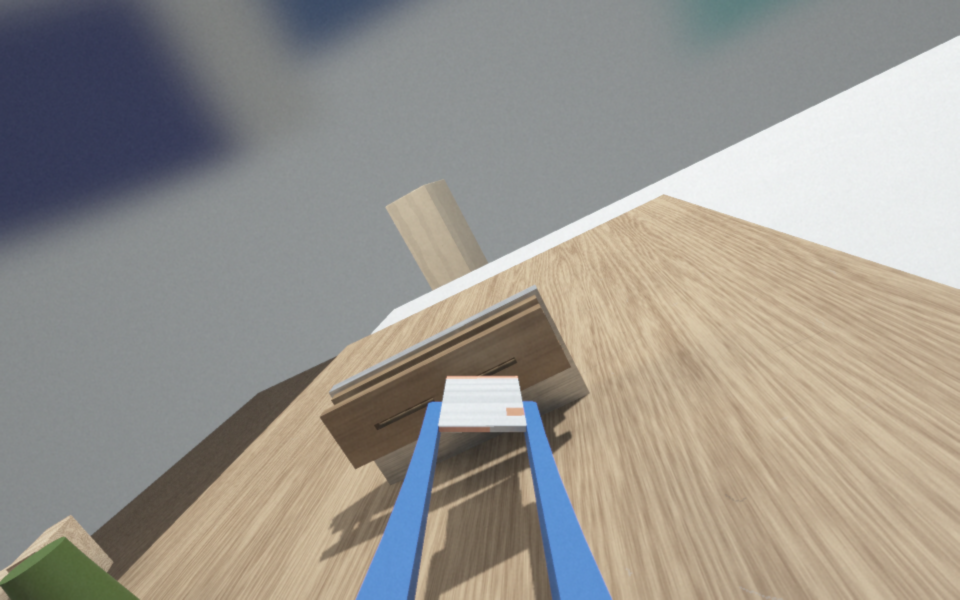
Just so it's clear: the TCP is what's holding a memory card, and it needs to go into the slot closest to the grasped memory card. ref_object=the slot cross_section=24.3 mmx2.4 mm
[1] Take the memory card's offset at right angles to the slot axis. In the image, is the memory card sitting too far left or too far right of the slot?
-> Left

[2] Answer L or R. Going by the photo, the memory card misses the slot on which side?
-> L

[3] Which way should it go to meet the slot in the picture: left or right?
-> Right

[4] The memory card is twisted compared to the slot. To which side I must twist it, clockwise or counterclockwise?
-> Counterclockwise

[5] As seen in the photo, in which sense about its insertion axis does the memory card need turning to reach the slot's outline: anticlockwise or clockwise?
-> anticlockwise

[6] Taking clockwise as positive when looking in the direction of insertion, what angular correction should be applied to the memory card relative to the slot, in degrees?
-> -27°
